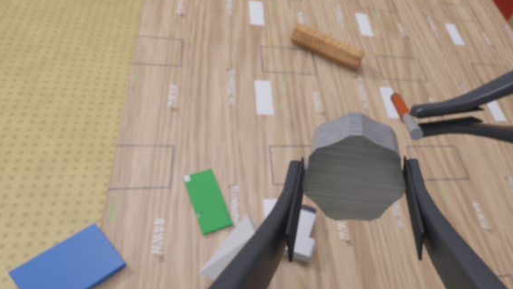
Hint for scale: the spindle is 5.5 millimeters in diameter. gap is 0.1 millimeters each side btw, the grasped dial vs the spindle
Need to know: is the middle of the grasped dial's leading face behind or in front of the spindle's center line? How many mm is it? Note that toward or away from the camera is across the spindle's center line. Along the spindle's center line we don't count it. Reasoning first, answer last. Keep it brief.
Leading end at (353, 154), spindle at (416, 134)
Gap along the axis ≈ 29.9 mm
Pushed straight on, it lands at (353, 133)
Its miss has a component of 18.4 px toward the viewer
Scale that way ≈ 2.21 px/mm
Offset = 18.4 / 2.21 = 8.3 mm
Answer: 8.3 mm in front

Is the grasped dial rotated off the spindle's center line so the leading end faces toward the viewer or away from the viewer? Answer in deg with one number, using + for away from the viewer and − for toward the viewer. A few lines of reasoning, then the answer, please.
If it were straight, the grasped dial would be seen about 18° from end-on
It's seen about 31° from end-on
Its rear end leans 31 - 18 = 13° away from the viewer, so its leading end points toward the viewer
Answer: -13
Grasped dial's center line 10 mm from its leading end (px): (354, 169)
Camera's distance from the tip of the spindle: 17.8 cm
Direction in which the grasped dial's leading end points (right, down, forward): [0.00, -0.46, 0.89]
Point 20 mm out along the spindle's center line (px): (424, 147)
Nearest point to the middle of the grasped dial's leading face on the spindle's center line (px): (428, 155)
